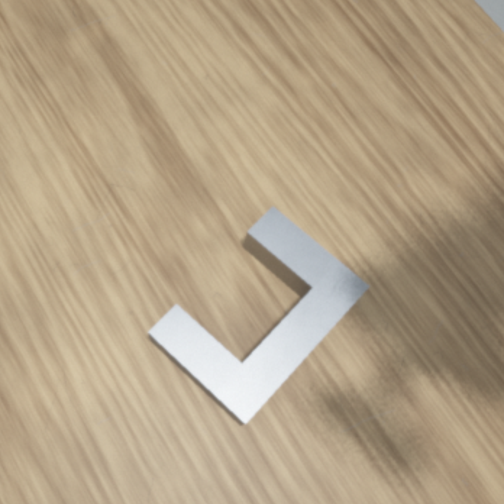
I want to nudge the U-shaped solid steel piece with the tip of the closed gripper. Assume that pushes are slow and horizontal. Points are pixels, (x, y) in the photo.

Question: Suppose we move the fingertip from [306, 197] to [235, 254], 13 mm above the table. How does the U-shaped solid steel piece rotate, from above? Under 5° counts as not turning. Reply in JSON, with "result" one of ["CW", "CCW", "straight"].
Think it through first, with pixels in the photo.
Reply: In the photo, it goes mostly left.
The center of mass is at [266, 322].
The push's line passes above the center of mass.
Pushing left, above the center of mass, turns it counterclockwise.
Answer: {"result": "CCW"}
